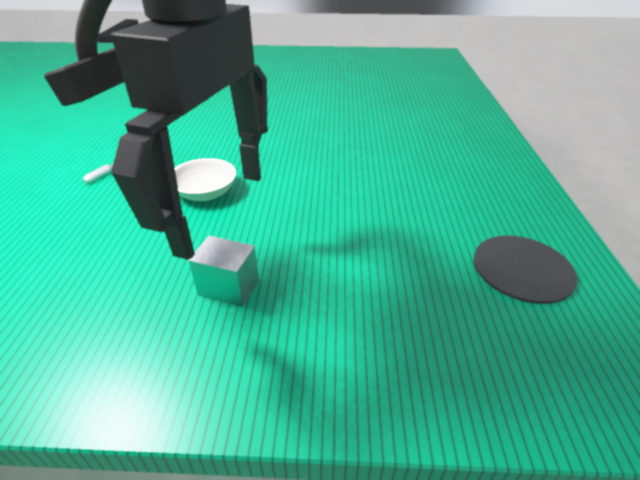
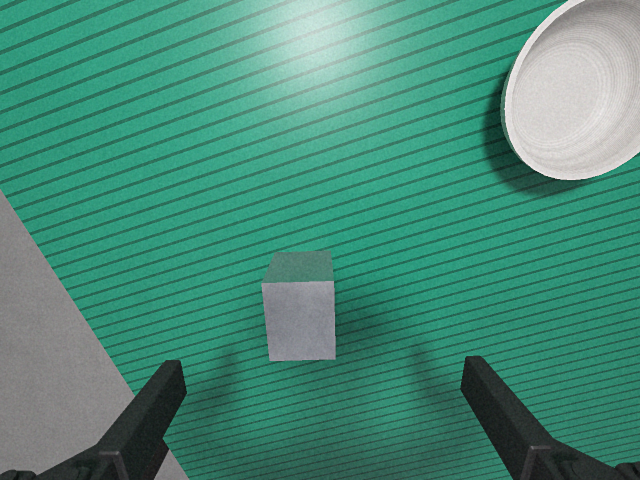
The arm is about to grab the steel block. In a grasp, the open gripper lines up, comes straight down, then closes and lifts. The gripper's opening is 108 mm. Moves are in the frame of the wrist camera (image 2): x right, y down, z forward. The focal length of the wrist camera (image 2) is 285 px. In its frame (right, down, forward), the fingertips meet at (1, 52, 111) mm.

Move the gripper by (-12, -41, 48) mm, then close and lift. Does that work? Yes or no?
Yes

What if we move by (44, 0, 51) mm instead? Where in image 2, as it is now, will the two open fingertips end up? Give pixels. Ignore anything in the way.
(303, 333) and (493, 330)

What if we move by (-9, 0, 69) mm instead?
(222, 324) and (393, 321)

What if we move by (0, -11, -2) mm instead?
(182, 350) and (464, 346)

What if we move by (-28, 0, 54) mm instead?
(180, 331) and (366, 329)

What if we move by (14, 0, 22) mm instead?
(237, 353) and (468, 350)

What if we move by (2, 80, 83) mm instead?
(246, 434) and (404, 432)

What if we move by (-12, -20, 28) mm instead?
(187, 308) and (408, 305)

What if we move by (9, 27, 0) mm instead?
(208, 446) and (485, 443)
